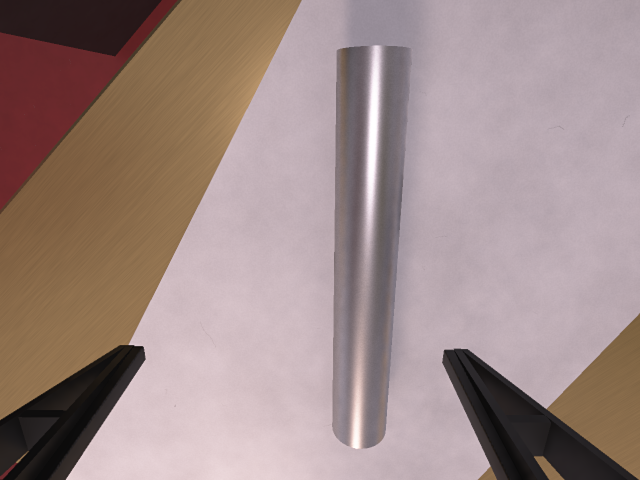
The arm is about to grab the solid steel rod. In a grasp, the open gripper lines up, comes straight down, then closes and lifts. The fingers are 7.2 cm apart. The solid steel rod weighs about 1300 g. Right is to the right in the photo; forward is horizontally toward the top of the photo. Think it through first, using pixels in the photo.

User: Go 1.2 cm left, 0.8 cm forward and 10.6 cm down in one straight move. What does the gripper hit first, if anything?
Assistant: Path of the gripper's tip: [294, 353] to [282, 208]
Height above the table: 12.0 cm to 1.4 cm
After 9.0 cm, a finger hits the solid steel rod at [371, 219].
Answer: The solid steel rod
